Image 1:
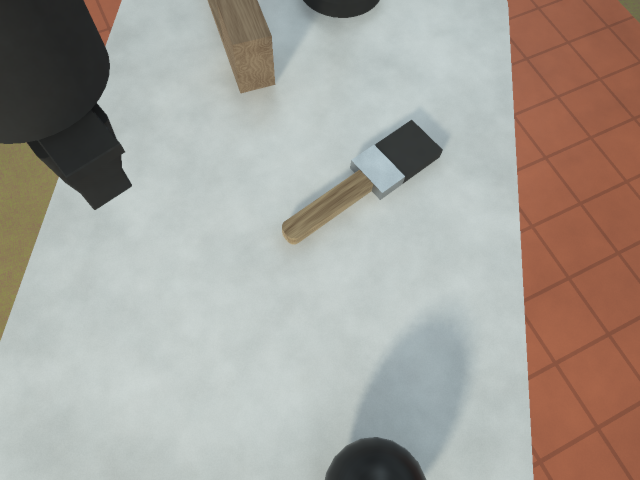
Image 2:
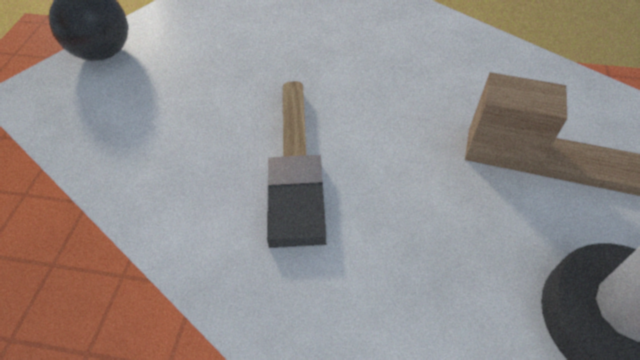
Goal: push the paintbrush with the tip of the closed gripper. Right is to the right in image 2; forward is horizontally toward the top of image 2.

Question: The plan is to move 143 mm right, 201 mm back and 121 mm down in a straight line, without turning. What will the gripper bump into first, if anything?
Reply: The stepped block
